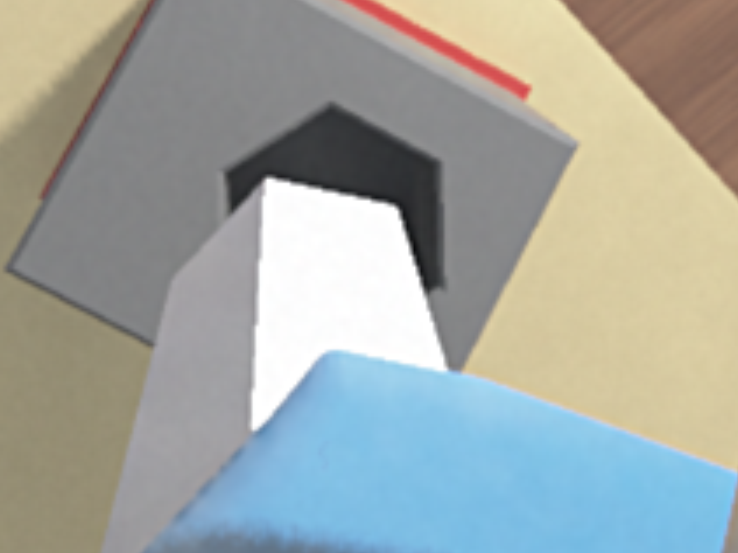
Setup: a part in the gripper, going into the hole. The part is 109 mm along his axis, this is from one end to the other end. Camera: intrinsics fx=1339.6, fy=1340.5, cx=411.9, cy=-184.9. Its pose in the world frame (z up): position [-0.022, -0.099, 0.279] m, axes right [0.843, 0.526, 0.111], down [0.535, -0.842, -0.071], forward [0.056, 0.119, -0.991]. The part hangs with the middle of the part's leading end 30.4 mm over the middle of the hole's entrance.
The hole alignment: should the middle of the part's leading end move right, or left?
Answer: Right
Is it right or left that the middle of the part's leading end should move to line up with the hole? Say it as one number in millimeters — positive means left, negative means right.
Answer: -6
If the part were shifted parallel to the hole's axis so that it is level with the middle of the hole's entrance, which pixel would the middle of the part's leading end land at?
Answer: (297, 253)
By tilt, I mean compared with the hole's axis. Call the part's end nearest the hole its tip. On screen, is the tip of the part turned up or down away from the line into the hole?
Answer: up
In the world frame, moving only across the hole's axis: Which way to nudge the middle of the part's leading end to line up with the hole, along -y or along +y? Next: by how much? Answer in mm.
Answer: +y, 6 mm
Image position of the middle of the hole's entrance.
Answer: (332, 231)
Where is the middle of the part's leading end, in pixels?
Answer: (303, 307)
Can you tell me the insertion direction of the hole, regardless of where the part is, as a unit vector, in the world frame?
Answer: [0.00, 0.00, -1.00]
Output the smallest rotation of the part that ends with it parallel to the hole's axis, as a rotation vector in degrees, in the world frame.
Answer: [-3, -1, 0]
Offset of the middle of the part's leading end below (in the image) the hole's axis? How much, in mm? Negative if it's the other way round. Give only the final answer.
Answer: 3
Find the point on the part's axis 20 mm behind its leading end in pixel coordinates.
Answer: (305, 361)
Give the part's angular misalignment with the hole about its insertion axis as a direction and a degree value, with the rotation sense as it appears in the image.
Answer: anticlockwise 15 deg
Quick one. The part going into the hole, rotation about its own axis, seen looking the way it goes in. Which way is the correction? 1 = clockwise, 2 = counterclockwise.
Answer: 1
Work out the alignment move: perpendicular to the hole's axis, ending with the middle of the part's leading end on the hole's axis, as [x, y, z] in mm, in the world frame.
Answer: [3.1, 5.8, 0.0]
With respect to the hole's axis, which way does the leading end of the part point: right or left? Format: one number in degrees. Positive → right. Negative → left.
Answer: 1
